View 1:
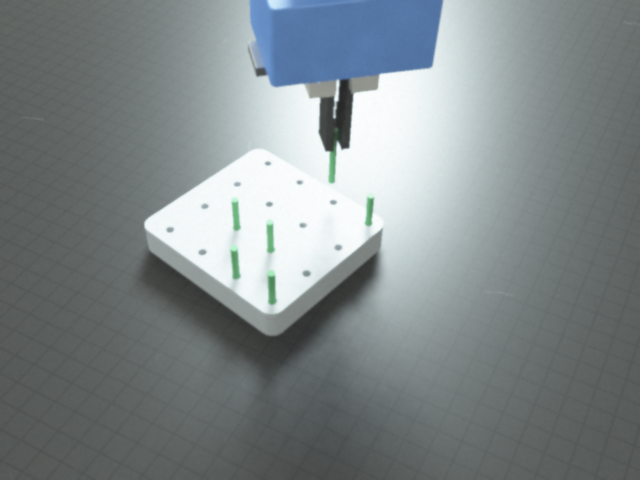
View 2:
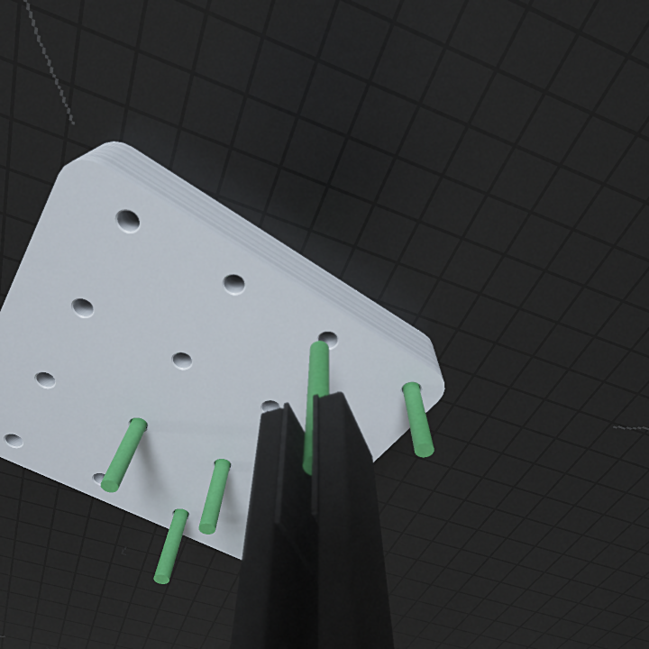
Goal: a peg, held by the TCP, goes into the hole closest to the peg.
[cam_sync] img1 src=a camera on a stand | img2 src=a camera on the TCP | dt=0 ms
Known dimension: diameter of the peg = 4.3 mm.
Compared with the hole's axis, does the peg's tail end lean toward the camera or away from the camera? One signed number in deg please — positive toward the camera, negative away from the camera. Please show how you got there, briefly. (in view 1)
Tip at (331, 181)
10 mm back along its center line: (332, 167)
If it were straight, that would be at (332, 168)
The difference has a component of 0.7 px away from the camera
At about 1.12 px/mm, that's 0.7 / 1.12 = 0.6 mm
Its tail end leans asin(0.6 / 10) = 3° that way, so its tip points toward the camera
So: -3

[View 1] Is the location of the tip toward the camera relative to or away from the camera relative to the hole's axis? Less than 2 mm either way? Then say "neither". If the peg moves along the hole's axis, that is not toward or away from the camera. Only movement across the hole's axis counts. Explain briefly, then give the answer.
View 1: tip at (331, 181), hole at (333, 202)
View 2: tip at (319, 349), hole at (327, 340)
Let g be the gap along the axis, d the offset away from view 1's camera, and s the offset to the right in view 1
s ≈ -1.4 mm
In view 1 it looks 11.8 mm out along the axis: 0.74 g + 0.67 d = 11.8
In view 2 it looks 2.0 mm out along the axis: 0.55 g - 0.84 d - 0.07 s = 2.0
Solving: g = 11.3 mm, d = 5.1 mm
So: away
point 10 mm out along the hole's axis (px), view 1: (333, 189)
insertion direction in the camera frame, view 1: [-0.02, 0.71, 0.71]
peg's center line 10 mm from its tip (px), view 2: (318, 374)
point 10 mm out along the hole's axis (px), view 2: (327, 364)
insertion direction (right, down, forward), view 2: [0.02, -0.51, 0.86]
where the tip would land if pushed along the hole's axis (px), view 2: (320, 322)
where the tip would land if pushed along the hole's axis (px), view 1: (331, 196)
